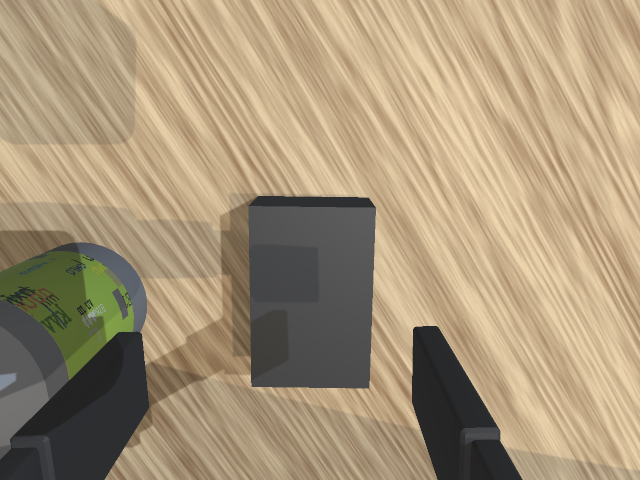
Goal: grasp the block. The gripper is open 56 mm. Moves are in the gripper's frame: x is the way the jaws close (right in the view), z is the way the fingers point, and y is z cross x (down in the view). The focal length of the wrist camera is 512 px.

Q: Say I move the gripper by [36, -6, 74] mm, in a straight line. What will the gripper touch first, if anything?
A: The block

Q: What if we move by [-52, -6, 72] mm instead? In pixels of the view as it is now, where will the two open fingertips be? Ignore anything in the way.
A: [64, 263] and [225, 260]

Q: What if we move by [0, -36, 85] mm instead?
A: [216, 168] and [372, 165]

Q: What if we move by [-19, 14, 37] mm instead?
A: [126, 357] and [321, 354]

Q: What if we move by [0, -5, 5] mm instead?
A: [152, 336] and [408, 331]
